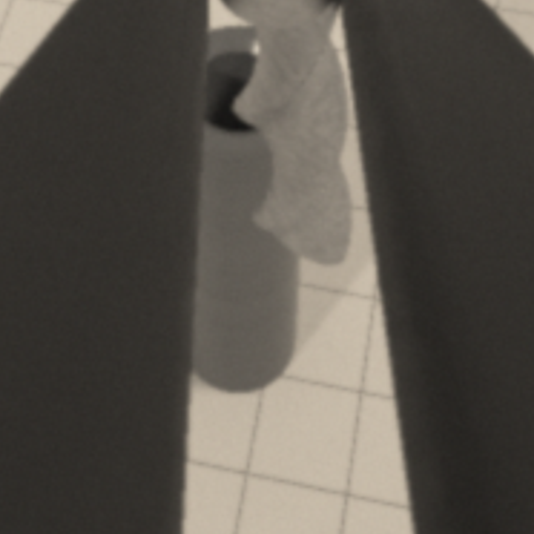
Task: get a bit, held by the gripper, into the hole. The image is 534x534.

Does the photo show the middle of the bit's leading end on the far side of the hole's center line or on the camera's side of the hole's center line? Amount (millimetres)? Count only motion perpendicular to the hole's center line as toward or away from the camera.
Camera's side, 16.9 mm

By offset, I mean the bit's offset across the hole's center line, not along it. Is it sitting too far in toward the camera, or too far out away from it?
Too far in toward the camera

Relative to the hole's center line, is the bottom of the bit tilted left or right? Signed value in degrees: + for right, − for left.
3.6

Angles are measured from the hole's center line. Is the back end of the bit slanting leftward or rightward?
It slants leftward.

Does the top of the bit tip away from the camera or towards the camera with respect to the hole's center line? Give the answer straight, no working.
Towards

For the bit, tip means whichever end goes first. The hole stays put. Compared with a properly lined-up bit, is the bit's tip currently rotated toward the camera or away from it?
The tip is rotated 7.7° away from the camera.
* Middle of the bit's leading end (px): (304, 231)
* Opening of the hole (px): (237, 85)
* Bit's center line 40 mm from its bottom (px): (284, 37)
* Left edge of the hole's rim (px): (191, 84)
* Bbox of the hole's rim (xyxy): [191, 45, 284, 126]
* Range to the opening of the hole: 16.7 cm
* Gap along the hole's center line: 2.0 mm
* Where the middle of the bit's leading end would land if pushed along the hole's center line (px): (303, 242)
